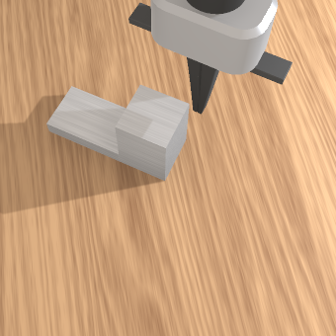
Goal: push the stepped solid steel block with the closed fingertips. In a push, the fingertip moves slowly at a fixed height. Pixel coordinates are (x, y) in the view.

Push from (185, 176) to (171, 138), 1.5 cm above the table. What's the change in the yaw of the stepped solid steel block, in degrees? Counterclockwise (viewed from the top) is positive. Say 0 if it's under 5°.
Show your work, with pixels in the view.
In the view, it goes mostly up.
The center of mass is at (136, 130). Projected to the push's height, it's at (137, 135).
The push's line passes right of the center of mass.
Pushing up, right of the center of mass, turns it counterclockwise.
Answer: 11
